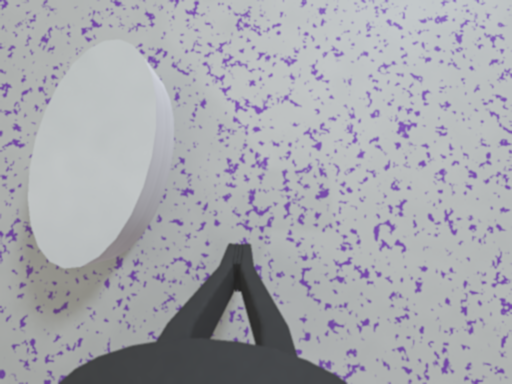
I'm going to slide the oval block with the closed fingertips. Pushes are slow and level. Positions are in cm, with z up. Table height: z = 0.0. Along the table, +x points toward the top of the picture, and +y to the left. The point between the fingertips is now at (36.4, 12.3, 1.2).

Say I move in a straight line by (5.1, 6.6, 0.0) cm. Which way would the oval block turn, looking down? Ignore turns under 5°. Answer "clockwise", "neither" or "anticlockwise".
neither

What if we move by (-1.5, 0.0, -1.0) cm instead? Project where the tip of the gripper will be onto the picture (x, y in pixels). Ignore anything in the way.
(241, 283)
